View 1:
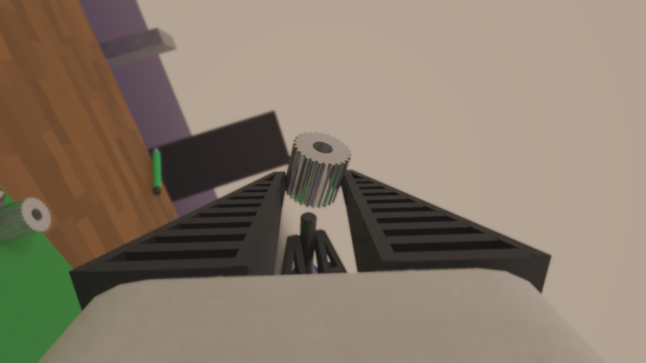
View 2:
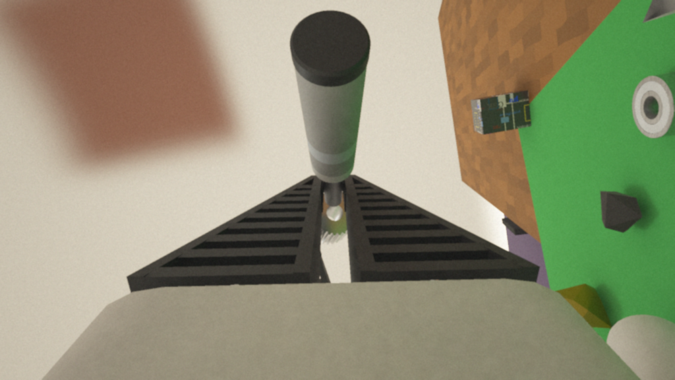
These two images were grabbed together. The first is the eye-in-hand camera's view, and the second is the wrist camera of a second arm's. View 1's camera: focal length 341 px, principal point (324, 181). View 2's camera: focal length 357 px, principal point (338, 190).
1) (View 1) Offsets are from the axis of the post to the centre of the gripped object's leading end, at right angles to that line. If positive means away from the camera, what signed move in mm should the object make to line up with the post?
+1.8 mm
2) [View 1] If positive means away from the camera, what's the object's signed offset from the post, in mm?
-1.8 mm
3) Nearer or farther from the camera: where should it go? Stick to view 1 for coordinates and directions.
farther
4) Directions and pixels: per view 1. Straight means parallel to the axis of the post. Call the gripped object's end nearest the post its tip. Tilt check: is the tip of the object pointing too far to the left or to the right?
left
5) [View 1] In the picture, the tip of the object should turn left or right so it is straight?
right
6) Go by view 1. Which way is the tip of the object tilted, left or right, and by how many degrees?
Left, 10 degrees
